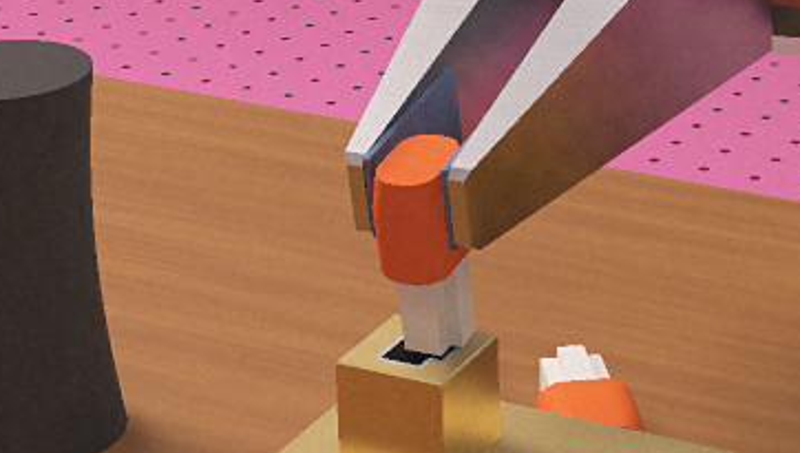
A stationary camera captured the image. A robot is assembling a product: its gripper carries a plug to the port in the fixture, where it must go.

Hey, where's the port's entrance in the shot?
[417, 347]
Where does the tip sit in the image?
[438, 334]
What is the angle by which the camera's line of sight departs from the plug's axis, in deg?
56 deg
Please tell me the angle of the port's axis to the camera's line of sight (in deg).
64 deg
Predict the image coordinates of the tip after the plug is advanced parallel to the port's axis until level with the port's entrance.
[439, 340]
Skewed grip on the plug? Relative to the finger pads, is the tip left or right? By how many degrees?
0 deg
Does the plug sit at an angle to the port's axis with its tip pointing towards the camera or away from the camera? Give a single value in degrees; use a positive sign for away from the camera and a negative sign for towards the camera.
8
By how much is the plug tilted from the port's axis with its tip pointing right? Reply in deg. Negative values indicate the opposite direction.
5
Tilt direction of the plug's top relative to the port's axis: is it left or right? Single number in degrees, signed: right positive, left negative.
-5
